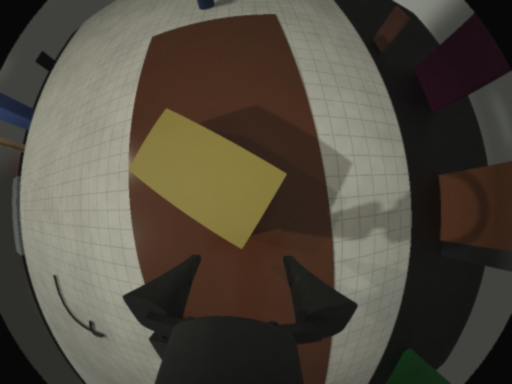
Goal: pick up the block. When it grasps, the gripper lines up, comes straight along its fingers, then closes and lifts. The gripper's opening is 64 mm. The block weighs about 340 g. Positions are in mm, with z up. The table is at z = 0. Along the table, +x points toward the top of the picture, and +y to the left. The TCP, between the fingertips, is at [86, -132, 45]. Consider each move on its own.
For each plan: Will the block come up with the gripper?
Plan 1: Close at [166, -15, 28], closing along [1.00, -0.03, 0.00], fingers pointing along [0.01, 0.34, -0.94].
No.
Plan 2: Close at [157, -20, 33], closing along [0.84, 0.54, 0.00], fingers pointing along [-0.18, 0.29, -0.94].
No.
